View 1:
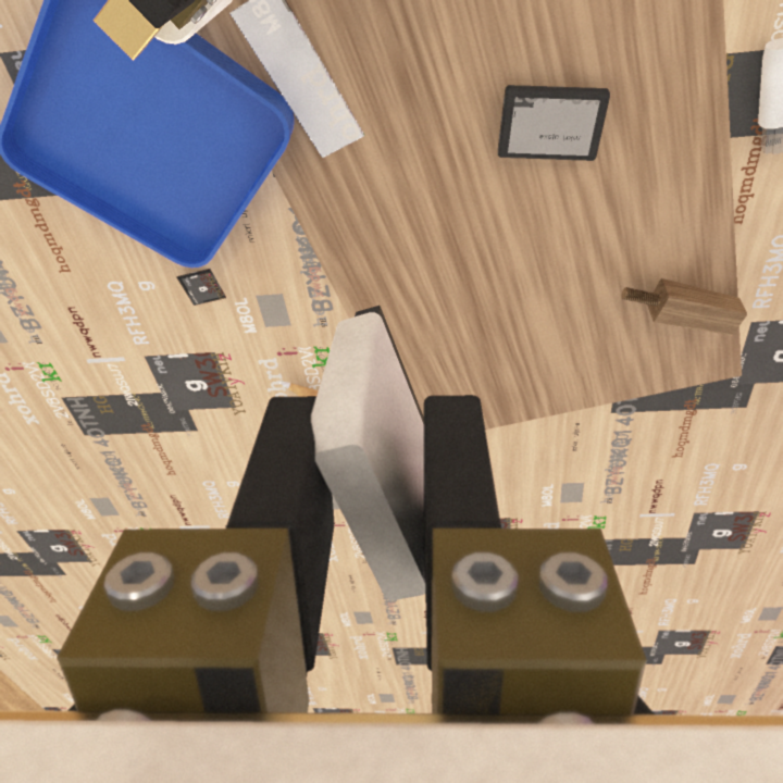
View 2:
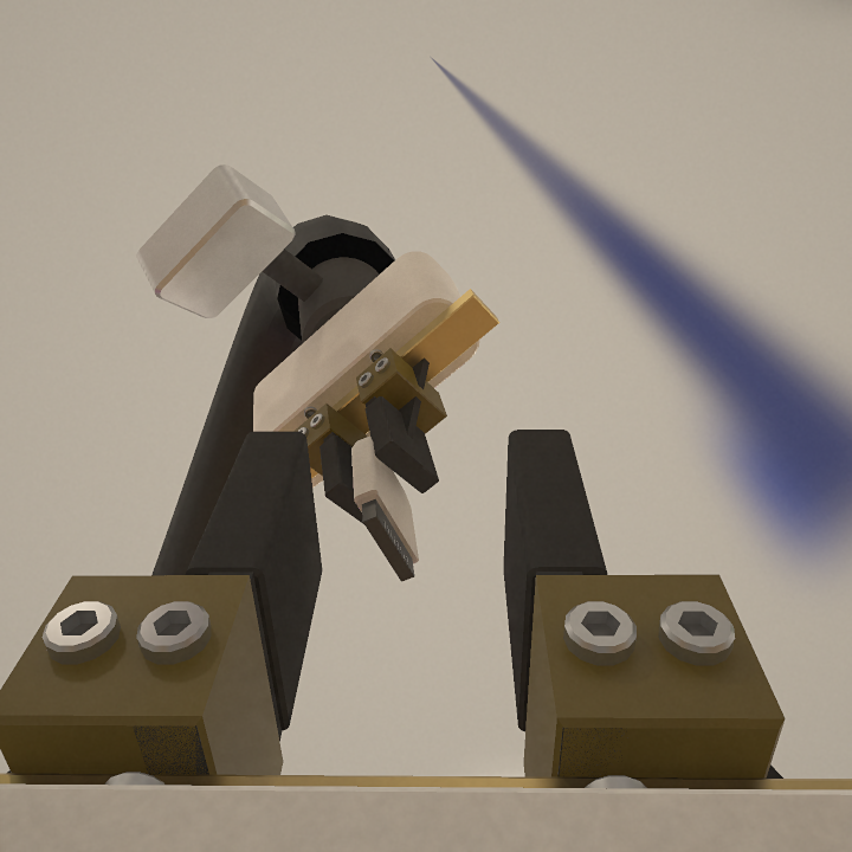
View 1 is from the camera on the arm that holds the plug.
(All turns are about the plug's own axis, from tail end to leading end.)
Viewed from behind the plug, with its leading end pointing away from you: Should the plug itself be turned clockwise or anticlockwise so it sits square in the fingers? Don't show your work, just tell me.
clockwise
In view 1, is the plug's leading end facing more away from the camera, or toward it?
away
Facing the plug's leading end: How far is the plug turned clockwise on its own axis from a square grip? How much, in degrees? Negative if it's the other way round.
18
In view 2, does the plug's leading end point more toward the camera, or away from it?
toward
